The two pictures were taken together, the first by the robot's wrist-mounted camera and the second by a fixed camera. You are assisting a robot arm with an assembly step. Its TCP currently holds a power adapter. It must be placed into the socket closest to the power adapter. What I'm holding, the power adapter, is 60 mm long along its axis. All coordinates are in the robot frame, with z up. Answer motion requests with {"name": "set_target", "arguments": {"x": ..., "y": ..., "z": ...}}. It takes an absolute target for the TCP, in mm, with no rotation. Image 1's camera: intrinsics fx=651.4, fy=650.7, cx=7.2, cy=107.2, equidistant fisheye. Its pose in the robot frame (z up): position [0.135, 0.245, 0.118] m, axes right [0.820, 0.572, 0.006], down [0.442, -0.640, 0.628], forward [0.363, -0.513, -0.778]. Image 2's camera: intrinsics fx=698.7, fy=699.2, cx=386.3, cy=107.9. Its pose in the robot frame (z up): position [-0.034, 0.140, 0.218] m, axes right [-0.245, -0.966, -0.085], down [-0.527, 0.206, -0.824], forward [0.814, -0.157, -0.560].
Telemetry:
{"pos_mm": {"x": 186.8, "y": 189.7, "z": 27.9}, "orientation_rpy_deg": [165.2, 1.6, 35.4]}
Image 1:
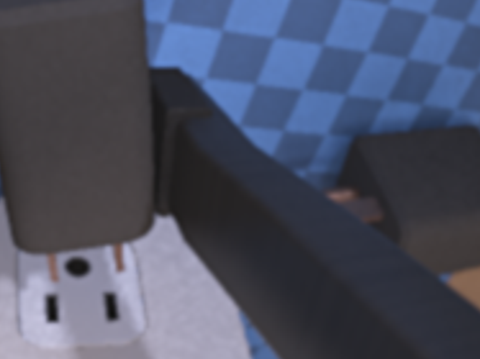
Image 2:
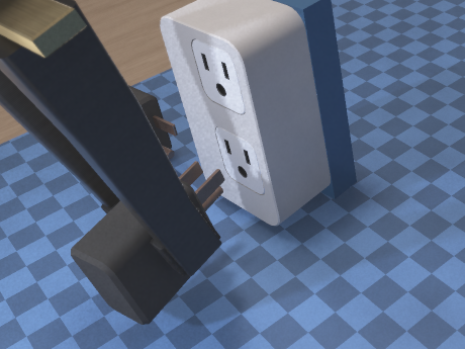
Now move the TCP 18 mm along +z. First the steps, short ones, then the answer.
Now at {"x": 186.8, "y": 189.7, "z": 27.9}
Move by {"x": 0.0, "y": 0.0, "z": 18.0}
x: 186.8 + 0.0 = 186.8
y: 189.7 + 0.0 = 189.7
z: 27.9 + 18.0 = 45.9
Answer: {"name": "set_target", "arguments": {"x": 186.8, "y": 189.7, "z": 45.9}}
